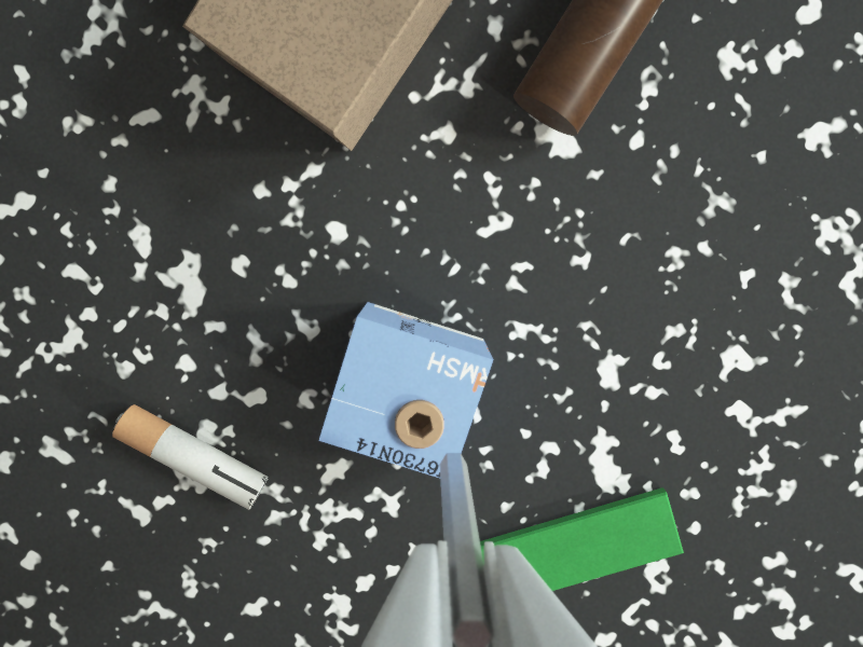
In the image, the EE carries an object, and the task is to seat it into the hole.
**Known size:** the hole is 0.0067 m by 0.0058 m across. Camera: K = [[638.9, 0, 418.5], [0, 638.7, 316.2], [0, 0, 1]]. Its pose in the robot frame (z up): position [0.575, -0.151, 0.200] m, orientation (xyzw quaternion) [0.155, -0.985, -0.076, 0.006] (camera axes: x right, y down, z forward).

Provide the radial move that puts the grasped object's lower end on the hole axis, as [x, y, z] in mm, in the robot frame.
[8.2, -0.4, 0.0]
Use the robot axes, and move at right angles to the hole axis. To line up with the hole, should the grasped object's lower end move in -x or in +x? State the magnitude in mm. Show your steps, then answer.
Move right ≈ -7.5 mm, along [-0.94, -0.34, 0.00]
Move away from the camera ≈ -3.2 mm, along [-0.34, 0.94, 0.00]
x: -7.5 × -0.94 + -3.2 × -0.34 = 8.1 mm
Answer: +x, 8.1 mm
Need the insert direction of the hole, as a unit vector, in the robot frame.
[0.00, 0.00, -1.00]
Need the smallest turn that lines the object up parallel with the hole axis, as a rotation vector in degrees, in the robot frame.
[0, 0, 0]
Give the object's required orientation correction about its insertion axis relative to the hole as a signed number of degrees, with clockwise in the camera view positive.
17°
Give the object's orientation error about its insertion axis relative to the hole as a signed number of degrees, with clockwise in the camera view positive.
-17°
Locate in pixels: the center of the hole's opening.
[419, 425]
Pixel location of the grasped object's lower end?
[453, 463]
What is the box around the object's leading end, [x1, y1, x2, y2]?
[440, 452, 466, 474]
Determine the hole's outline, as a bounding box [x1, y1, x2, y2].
[406, 413, 431, 437]
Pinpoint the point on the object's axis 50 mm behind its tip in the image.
[467, 596]
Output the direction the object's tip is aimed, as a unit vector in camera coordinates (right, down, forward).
[0.01, -0.15, 0.99]
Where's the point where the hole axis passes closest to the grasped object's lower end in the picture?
[418, 450]
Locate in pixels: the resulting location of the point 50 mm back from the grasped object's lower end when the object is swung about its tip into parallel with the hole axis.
[467, 596]
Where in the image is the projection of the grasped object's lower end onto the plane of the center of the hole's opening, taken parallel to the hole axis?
[450, 437]
